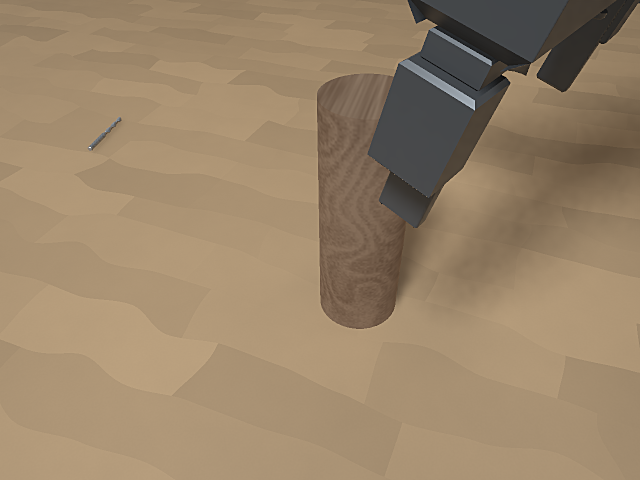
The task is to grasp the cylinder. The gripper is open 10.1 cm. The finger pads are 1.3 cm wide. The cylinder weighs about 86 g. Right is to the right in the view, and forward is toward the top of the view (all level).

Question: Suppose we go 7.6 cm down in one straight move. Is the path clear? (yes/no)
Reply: yes
